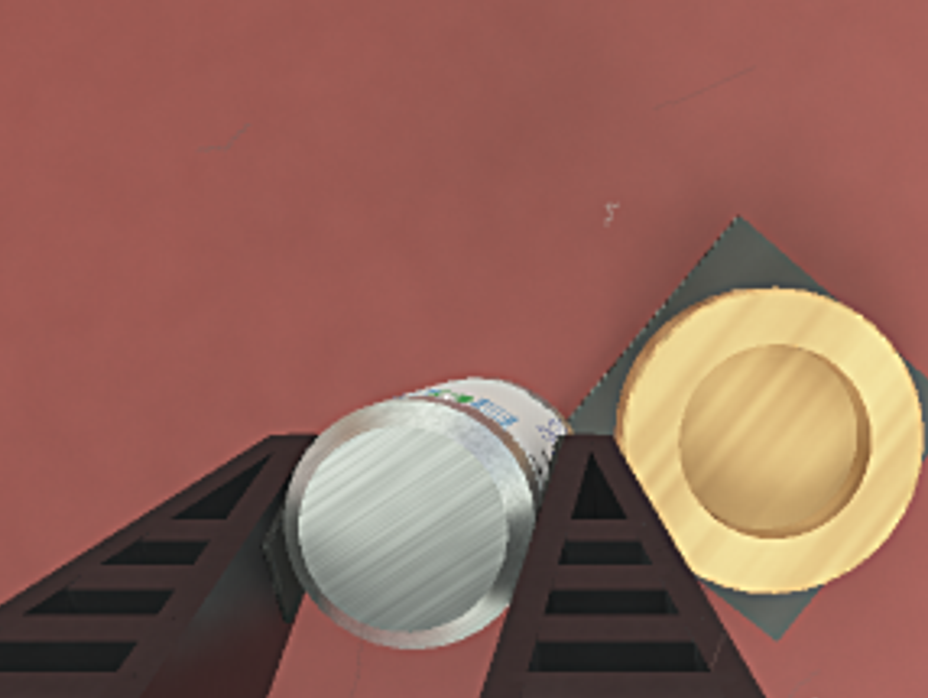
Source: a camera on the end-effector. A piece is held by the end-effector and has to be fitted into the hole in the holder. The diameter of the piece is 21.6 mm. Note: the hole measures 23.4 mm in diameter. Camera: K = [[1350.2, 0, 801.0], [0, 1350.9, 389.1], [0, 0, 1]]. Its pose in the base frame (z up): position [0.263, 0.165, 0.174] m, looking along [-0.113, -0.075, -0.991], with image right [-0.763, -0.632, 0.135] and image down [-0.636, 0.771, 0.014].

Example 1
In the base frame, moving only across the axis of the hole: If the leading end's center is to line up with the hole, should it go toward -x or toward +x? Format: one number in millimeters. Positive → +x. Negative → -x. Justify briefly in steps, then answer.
Move to the right ≈ 33.3 mm, along [-0.76, -0.64, -0.06]
Move toward the bottom of the picture ≈ -1.8 mm, along [-0.64, 0.76, -0.05]
x: 33.3 × -0.76 + -1.8 × -0.64 = -24.2 mm
Final answer: -24.2
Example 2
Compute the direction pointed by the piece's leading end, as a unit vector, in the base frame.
[-0.06, -0.14, -0.99]
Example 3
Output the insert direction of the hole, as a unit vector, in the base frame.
[0.08, 0.00, -1.00]
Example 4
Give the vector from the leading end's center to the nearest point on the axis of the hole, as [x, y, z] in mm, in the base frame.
[-24.2, -22.9, -2.0]
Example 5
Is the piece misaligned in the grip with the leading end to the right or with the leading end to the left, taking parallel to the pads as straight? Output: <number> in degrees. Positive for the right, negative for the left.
0
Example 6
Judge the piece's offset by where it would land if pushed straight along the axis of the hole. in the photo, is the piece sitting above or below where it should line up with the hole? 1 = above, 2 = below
2
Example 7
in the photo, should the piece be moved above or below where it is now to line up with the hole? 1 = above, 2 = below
1
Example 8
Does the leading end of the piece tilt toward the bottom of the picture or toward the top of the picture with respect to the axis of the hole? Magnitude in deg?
1° up
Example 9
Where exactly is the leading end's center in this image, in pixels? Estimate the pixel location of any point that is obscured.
[487, 476]
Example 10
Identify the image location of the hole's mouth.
[776, 442]
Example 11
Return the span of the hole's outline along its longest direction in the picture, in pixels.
196
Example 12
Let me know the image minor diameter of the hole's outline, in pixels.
190
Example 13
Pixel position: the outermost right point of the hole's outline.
[871, 440]
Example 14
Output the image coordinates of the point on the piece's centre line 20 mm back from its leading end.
[437, 508]
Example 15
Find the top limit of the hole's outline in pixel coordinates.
[776, 344]
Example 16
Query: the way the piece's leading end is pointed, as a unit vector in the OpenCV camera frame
[0.00, -0.08, 1.00]
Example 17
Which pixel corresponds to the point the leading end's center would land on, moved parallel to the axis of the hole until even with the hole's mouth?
[490, 464]
